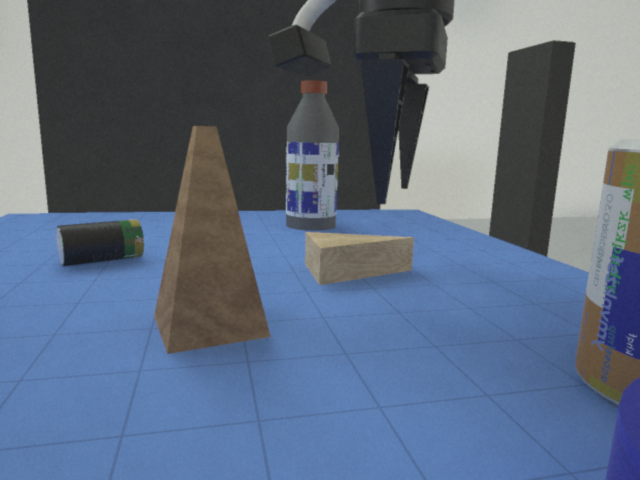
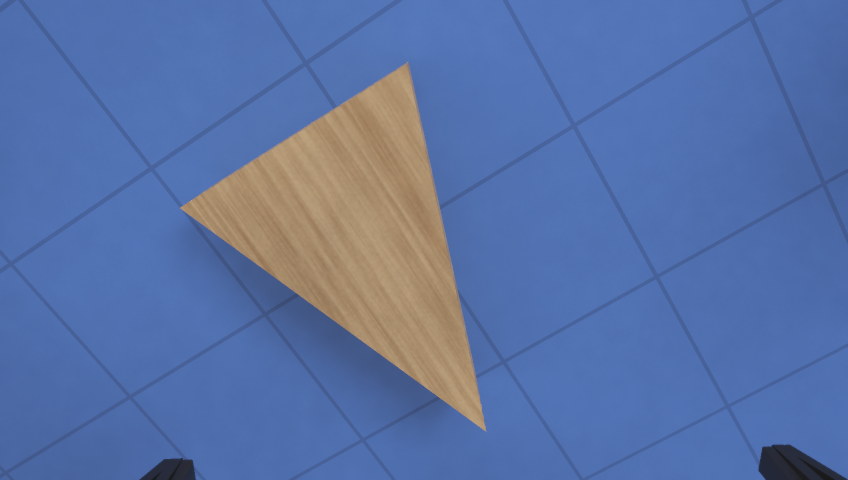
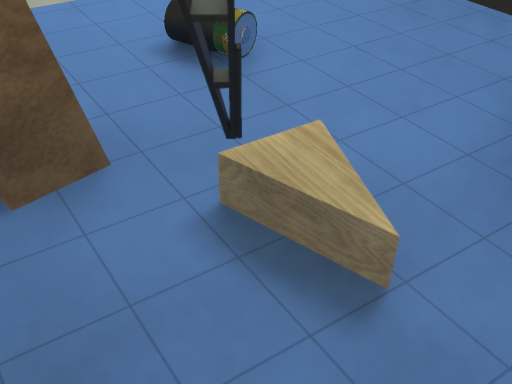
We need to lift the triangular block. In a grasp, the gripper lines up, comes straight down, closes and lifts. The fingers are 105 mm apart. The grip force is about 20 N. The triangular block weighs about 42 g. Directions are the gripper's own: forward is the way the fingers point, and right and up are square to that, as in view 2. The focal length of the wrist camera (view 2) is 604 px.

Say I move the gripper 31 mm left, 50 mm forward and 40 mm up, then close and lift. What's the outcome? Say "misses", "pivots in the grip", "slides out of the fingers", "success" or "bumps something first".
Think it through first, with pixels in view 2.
Open fingertips: (119, 201) and (548, 193)
Their height above the table: 13 mm
Way in: clear.
The fingers overlap it by 16 mm from their tips.
Width at the pads: 56 mm
Once gripped, the pads press on it about 5° from head-on.
Weight: about 42 g
Center of mass: (367, 229), 15 mm horizontally from the middle of where it's gripped
The pads can hold that.
Answer: success
